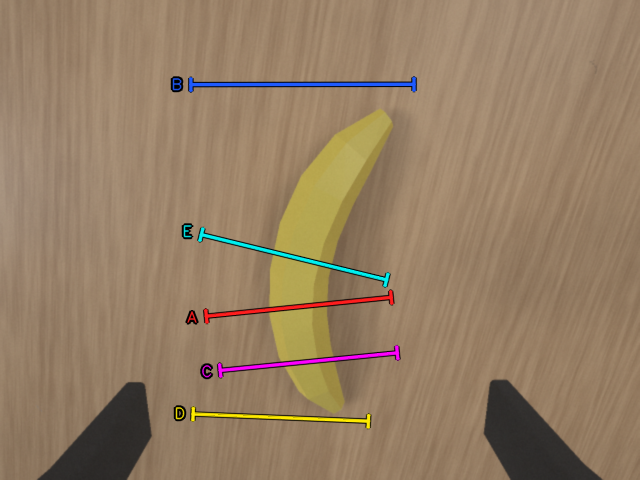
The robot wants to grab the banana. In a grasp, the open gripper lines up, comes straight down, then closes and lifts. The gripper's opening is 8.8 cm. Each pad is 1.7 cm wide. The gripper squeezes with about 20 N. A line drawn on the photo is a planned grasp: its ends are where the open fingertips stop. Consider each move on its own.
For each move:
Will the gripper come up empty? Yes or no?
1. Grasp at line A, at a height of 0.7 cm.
No
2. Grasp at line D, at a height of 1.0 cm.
Yes
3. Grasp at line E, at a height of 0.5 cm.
No
